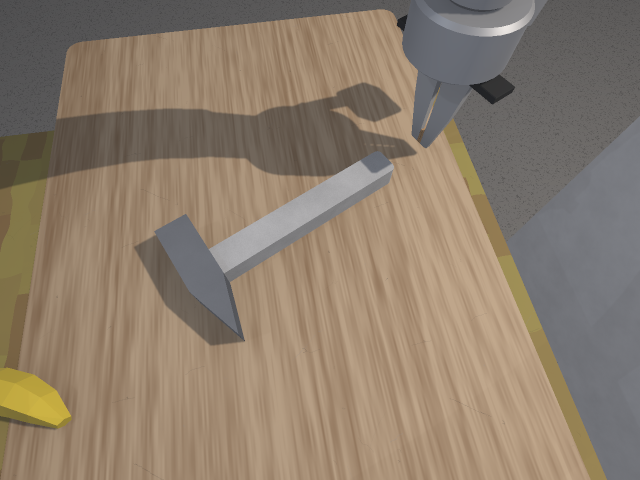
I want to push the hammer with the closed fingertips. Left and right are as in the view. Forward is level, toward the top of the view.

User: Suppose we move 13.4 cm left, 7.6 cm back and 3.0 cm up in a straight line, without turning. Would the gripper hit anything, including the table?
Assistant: Yes
